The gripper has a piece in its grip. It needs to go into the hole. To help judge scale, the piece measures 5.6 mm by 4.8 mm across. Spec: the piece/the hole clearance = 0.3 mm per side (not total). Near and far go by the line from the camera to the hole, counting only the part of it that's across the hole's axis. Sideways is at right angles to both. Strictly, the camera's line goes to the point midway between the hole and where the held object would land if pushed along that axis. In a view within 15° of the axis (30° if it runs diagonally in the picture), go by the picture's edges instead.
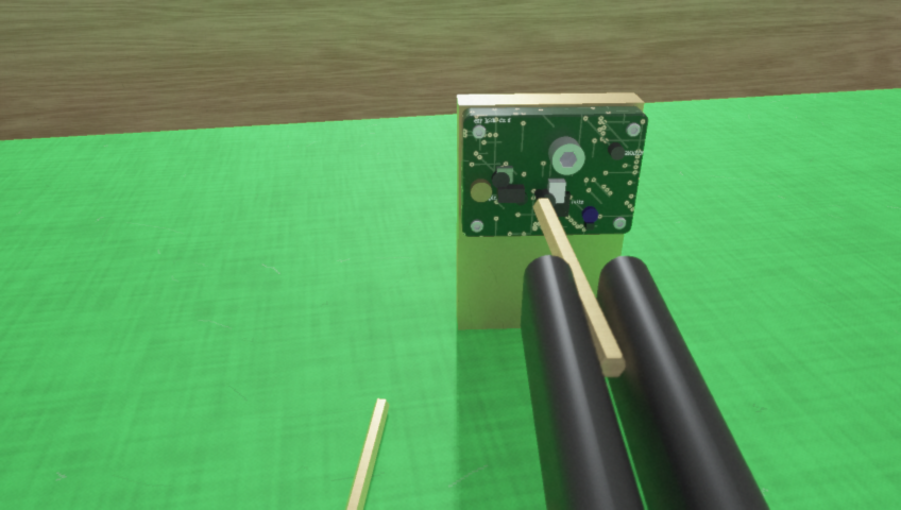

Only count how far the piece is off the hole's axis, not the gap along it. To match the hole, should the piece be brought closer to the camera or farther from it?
Farther

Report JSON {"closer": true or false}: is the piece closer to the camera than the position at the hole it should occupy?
{"closer": true}

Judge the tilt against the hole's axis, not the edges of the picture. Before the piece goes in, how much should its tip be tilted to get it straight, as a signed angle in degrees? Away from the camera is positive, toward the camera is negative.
-2°

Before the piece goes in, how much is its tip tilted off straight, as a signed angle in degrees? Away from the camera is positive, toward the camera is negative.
+2°

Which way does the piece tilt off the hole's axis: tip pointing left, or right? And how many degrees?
1° left
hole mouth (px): (568, 159)
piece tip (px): (542, 206)
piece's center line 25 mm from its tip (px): (559, 244)
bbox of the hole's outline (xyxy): [560, 152, 576, 166]
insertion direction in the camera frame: [-0.04, -0.50, 0.87]
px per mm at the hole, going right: 2.9
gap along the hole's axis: 42.9 mm
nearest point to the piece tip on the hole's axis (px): (598, 213)
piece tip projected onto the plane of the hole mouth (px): (521, 153)
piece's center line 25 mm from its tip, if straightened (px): (559, 248)
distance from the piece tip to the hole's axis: 16.8 mm
